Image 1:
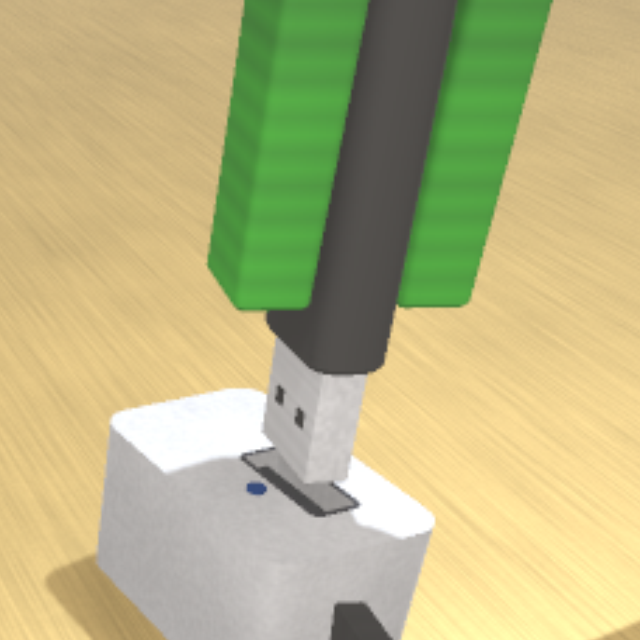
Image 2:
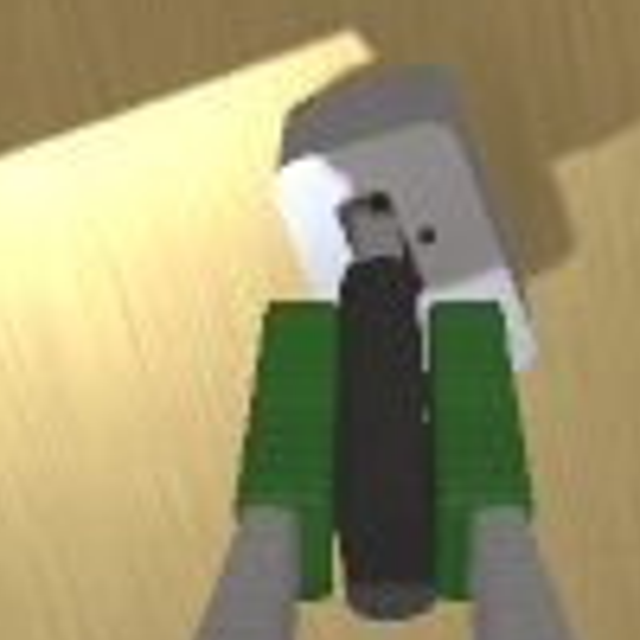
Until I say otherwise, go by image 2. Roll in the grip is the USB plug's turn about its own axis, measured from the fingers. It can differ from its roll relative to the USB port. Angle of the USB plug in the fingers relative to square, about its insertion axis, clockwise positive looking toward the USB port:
-4°
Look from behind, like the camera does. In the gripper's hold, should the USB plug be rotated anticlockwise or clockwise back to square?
It should be rotated clockwise by 4 degrees.
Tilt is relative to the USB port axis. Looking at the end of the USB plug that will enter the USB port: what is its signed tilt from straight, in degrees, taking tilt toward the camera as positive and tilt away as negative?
3°
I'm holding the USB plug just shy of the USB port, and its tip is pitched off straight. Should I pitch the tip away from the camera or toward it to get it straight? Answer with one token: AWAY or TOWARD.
AWAY
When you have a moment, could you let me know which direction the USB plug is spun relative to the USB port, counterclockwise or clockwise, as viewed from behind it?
Clockwise
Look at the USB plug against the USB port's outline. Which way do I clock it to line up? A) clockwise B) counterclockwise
B
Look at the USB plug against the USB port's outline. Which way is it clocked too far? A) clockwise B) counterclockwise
A
